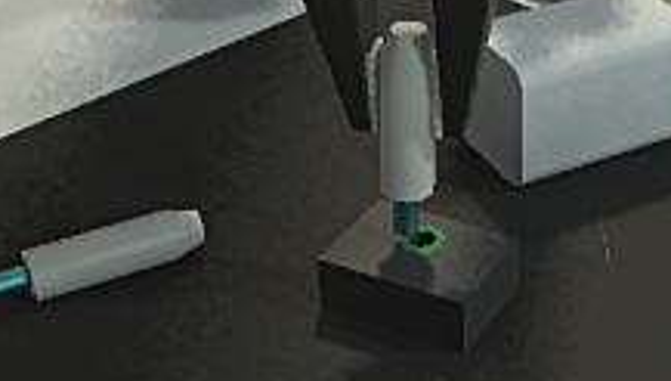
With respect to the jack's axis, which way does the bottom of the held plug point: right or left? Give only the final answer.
left
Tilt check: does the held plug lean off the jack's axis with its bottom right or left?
left
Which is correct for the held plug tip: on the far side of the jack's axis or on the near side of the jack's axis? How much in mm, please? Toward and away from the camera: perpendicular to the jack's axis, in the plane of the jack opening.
0.3 mm to the near side
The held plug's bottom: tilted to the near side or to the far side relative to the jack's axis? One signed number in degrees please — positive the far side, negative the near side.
-2
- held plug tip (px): (406, 231)
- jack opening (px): (422, 238)
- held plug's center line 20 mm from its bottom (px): (407, 150)
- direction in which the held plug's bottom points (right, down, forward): [-0.07, 0.89, 0.44]
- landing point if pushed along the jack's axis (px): (406, 240)
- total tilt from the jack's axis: 3 deg
